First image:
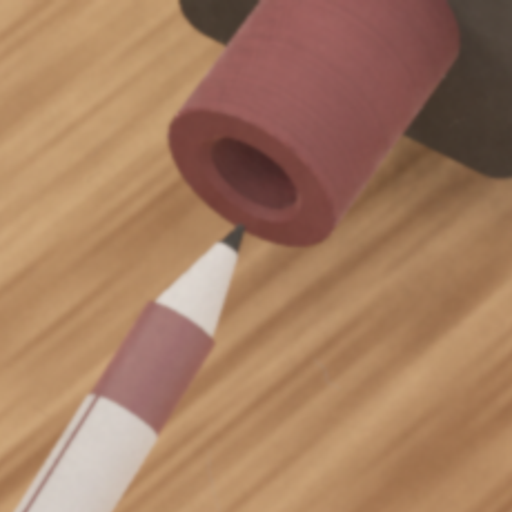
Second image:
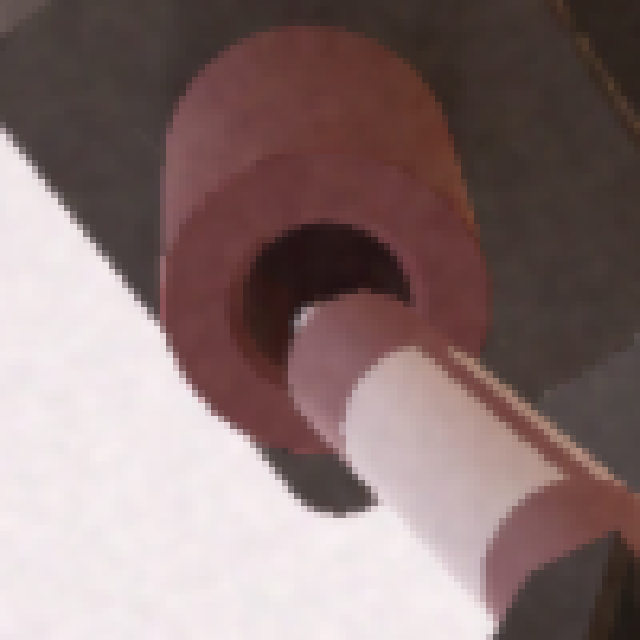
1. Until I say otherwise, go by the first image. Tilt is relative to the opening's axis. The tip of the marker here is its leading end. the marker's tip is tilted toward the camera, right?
yes
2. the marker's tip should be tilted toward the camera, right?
no
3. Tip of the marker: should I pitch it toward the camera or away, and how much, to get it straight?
Away, 14°
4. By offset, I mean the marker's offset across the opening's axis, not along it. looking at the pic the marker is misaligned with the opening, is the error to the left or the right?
to the right
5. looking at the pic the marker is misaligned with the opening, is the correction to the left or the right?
to the left
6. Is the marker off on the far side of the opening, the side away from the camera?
No
